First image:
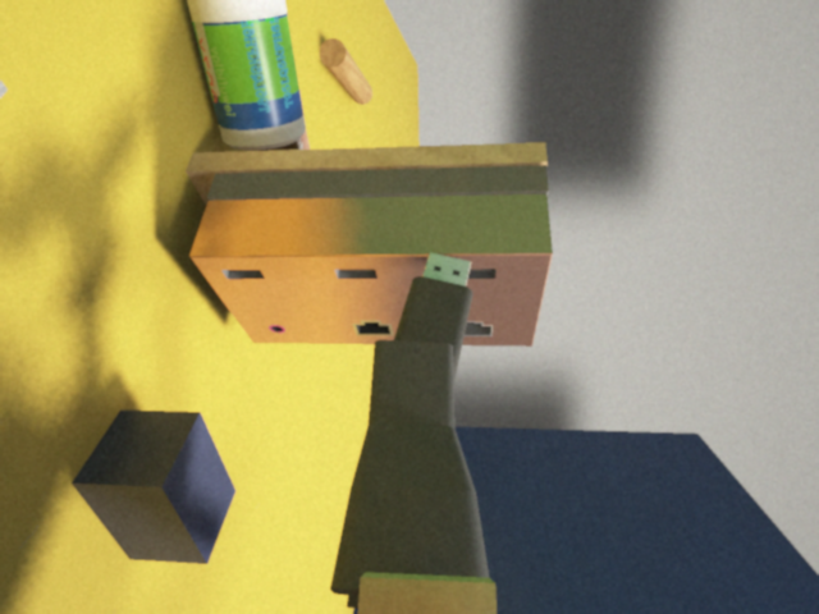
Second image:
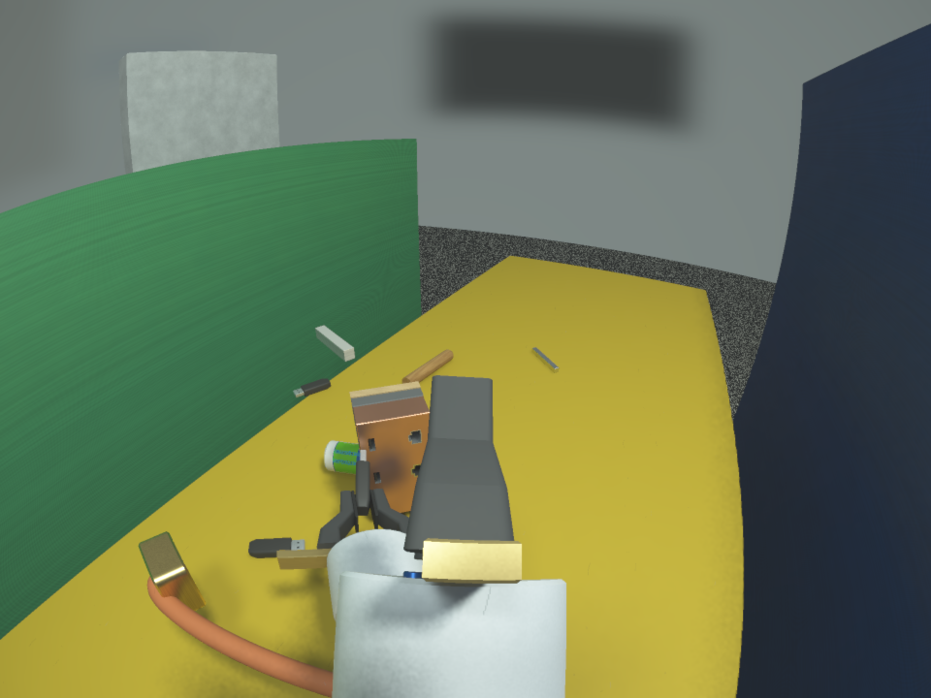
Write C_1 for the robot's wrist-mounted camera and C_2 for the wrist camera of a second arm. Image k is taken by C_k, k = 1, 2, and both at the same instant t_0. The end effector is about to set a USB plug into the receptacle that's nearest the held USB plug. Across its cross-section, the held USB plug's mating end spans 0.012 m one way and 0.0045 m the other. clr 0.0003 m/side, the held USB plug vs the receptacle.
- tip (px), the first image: x=449, y=262
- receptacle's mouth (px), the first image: x=474, y=273
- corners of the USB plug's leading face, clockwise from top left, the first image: x=429, y=251, x=471, y=261, x=468, y=272, x=428, y=262
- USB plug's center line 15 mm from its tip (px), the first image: x=439, y=301
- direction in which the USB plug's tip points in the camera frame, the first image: [0.23, -0.75, 0.63]
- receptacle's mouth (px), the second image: x=371, y=444
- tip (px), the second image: x=363, y=454
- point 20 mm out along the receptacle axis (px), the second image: x=375, y=462
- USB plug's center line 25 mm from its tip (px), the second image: x=362, y=481
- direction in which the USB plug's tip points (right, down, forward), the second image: [-0.14, -0.58, 0.80]
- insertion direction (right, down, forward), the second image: [-0.30, -0.44, 0.85]
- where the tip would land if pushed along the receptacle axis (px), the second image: x=362, y=453
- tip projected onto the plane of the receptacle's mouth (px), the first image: x=449, y=258
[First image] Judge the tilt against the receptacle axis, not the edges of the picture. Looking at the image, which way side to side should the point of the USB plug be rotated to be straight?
Left
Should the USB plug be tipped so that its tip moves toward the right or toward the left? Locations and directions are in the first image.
Its tip should move toward the left.
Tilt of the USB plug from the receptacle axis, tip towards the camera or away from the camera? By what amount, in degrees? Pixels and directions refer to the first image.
9° away
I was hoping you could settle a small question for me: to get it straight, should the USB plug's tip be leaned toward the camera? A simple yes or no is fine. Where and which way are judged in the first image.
Yes
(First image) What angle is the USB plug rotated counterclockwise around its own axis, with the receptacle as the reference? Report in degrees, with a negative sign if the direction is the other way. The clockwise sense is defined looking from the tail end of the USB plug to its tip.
-9
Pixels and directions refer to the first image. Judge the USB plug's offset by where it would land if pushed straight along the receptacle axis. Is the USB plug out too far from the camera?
No
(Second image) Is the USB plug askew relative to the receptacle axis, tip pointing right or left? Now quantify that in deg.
10° right
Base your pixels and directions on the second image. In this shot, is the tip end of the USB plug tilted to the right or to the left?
It's tilted to the right.
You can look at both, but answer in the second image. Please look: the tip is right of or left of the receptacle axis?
left
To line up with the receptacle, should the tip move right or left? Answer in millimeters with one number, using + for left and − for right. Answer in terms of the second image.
-8.1
